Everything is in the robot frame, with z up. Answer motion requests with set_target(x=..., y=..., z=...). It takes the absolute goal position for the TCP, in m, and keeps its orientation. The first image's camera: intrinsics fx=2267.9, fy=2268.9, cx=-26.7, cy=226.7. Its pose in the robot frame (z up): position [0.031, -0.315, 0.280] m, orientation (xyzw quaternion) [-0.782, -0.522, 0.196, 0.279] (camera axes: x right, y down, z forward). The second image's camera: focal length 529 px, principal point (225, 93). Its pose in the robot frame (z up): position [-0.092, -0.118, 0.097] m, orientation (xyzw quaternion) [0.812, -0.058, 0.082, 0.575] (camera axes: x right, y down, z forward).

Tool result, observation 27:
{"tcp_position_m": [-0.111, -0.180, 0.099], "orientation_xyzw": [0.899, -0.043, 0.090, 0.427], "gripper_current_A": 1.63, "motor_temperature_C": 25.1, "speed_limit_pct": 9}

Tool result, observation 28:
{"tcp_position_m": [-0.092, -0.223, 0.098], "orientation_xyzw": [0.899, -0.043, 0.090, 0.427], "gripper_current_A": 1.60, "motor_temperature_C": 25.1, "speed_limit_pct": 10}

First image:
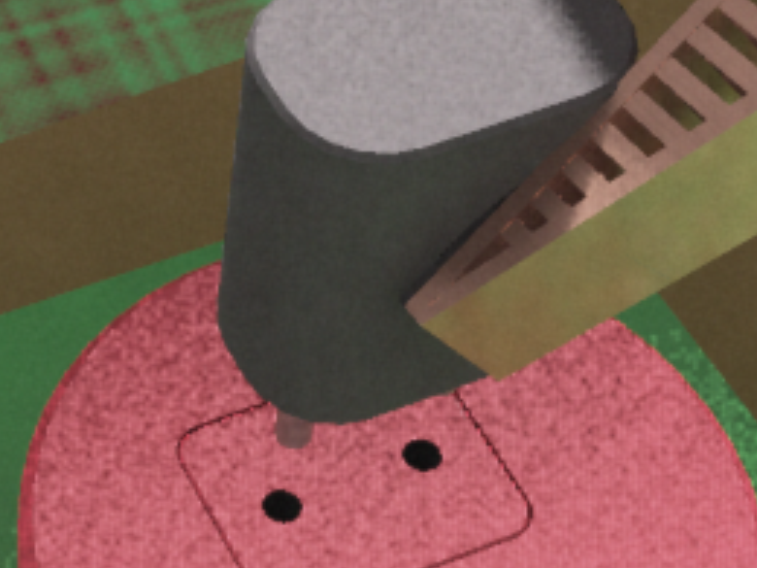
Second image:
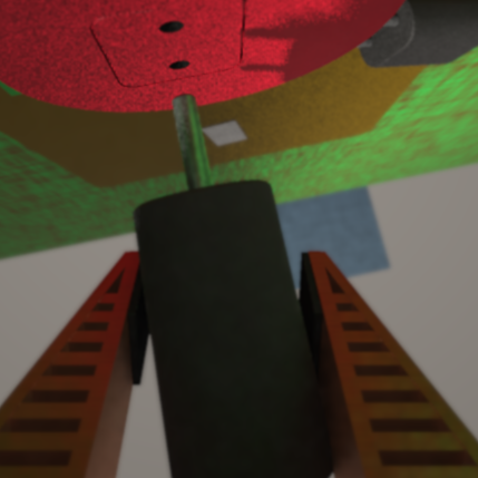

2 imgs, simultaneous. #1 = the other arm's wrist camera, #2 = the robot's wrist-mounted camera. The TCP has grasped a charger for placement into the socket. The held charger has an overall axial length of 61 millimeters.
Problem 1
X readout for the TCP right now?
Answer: -0.092
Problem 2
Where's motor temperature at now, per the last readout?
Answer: 25.1 C
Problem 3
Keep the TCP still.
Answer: set_target(x=-0.092, y=-0.223, z=0.098)
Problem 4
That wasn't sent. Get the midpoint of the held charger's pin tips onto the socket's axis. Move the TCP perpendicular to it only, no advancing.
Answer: set_target(x=-0.092, y=-0.223, z=0.098)
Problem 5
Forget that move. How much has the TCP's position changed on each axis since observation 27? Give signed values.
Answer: [0.019, -0.043, -0.001]
